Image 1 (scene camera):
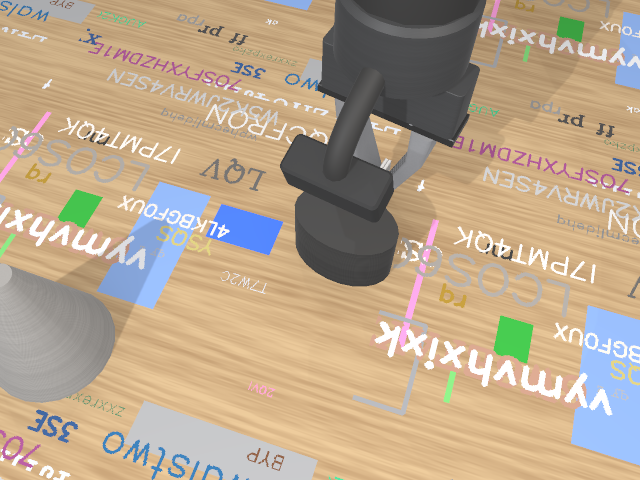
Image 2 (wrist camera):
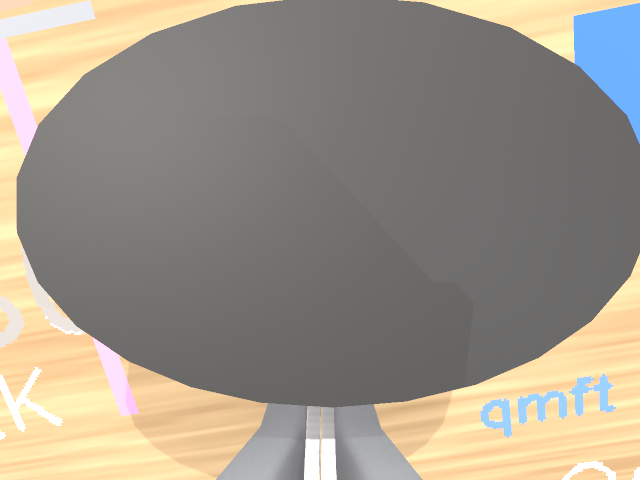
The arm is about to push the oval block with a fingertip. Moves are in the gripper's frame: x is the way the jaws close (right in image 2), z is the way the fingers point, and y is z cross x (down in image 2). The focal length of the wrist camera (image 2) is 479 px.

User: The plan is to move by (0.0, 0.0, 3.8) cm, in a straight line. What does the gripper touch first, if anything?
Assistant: The table
